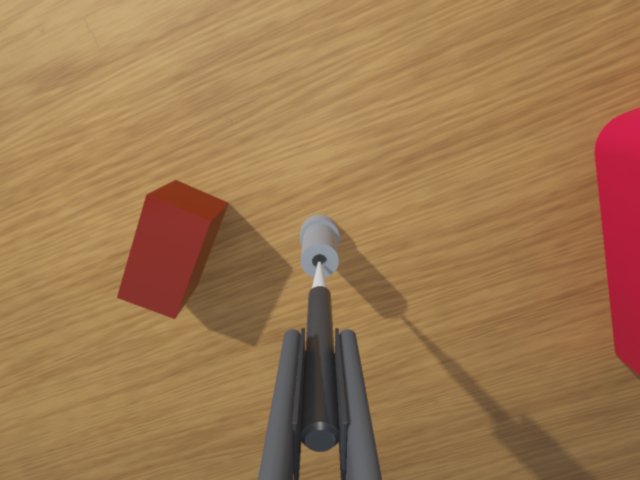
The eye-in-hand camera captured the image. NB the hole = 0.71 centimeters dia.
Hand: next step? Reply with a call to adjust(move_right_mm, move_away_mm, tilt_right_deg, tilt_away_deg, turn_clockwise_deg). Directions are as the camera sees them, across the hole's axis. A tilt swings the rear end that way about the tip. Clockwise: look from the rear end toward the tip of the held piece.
adjust(0.1, -0.1, 0, 0, 0)
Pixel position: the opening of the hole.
(319, 261)
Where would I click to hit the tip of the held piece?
(319, 263)
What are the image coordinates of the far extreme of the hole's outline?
(319, 268)
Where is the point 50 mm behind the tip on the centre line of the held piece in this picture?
(319, 330)
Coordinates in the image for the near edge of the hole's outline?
(319, 254)
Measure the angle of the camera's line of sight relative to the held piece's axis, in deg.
25°
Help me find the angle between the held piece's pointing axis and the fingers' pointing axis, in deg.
4°
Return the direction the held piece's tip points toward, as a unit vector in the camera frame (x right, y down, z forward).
[0.00, -0.36, 0.93]
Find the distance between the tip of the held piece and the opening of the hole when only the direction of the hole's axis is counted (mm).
1.9 mm
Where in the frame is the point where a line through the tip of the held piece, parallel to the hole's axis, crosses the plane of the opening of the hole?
(319, 261)
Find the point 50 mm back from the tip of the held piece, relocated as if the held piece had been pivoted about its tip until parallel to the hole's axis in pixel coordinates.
(319, 330)
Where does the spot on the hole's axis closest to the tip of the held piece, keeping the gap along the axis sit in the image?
(319, 263)
